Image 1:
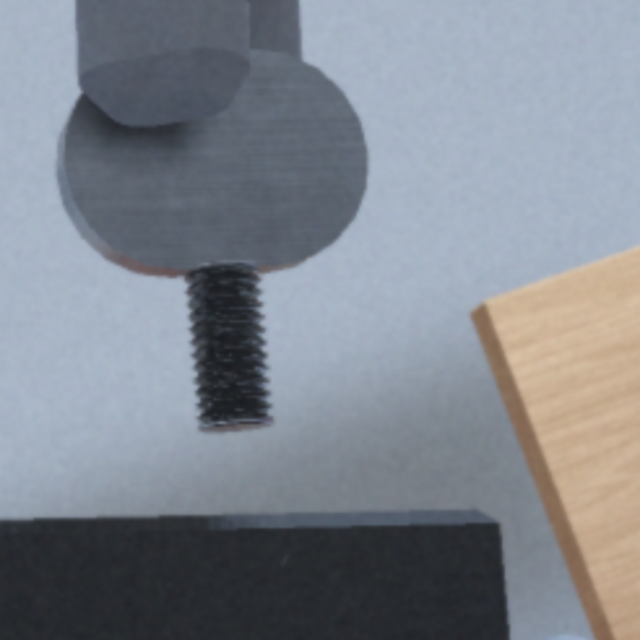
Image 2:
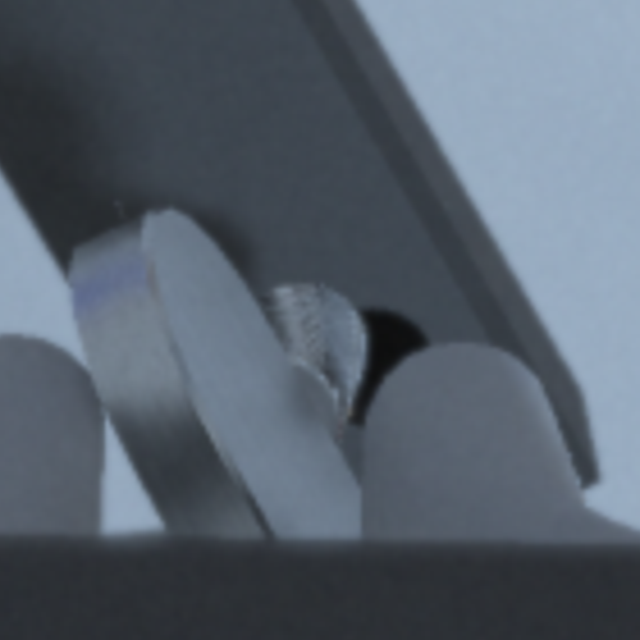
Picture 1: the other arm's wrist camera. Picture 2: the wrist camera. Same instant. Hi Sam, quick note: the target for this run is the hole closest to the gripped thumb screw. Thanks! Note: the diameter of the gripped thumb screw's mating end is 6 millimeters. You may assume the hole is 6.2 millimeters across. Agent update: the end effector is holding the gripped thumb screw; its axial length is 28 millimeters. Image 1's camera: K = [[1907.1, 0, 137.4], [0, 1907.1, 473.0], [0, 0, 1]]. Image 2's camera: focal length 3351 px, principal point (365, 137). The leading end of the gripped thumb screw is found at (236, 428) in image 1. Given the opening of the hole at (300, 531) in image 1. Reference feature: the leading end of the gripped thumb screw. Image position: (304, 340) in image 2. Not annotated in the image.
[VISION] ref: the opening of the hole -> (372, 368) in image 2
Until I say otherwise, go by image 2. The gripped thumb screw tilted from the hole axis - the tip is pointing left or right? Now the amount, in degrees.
5° right
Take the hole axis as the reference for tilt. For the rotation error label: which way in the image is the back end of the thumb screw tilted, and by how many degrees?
Left, 5°
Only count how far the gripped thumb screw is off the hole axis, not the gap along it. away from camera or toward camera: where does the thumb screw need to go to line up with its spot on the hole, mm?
away from camera, 3.6 mm
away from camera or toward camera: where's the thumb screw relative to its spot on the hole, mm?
toward camera, 3.6 mm
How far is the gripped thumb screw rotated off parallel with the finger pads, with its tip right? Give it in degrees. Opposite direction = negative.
9
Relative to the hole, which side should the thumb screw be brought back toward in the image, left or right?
Right
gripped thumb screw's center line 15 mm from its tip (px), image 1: (218, 230)
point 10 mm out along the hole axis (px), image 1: (291, 400)
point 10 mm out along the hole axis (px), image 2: (372, 432)
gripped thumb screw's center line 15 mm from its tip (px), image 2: (267, 440)
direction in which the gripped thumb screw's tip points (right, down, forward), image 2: [0.09, -0.22, 0.97]
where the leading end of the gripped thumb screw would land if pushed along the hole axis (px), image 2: (307, 295)
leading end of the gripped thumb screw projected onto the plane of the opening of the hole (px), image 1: (242, 531)
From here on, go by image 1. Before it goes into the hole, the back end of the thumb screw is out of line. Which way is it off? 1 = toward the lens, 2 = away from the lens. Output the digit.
1
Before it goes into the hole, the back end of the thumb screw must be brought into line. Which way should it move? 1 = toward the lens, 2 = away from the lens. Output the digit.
2
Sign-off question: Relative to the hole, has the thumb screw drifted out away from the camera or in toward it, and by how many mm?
In toward the camera, 2.4 mm
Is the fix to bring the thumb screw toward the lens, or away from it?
Away from the lens, 2.4 mm.
